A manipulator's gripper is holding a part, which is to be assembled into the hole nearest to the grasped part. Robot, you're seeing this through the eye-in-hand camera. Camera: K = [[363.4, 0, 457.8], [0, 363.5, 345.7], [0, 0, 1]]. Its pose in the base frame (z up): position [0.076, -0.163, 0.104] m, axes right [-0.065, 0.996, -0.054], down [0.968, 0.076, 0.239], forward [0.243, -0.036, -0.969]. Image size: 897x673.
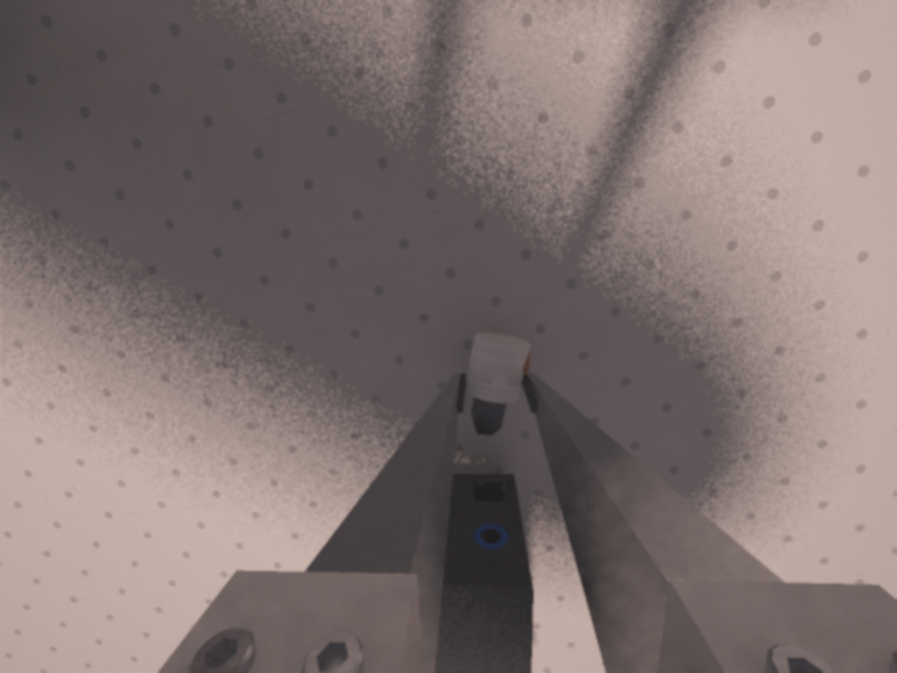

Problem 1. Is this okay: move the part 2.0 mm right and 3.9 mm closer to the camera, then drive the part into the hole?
No. Tilt the part's tail end 11° left, pivoting on its tip. Roll it 8° clockwise, as seen from its tail end. Then make that move, and slide it straight in.
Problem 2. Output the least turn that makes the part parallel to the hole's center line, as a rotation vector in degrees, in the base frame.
[0, -1, 11]
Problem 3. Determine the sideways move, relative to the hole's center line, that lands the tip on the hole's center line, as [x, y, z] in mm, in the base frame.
[-0.2, 1.9, 3.9]
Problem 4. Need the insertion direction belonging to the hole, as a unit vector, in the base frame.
[1.00, 0.09, 0.00]
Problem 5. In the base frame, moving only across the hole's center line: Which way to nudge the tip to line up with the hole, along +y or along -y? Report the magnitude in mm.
1.9 mm +y
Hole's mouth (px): (488, 491)
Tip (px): (483, 431)
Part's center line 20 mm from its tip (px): (493, 383)
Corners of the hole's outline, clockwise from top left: (473, 481), (503, 482), (505, 501), (473, 500)
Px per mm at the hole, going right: 2.5
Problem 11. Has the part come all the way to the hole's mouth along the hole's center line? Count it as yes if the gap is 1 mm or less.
No
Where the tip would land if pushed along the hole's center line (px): (483, 484)
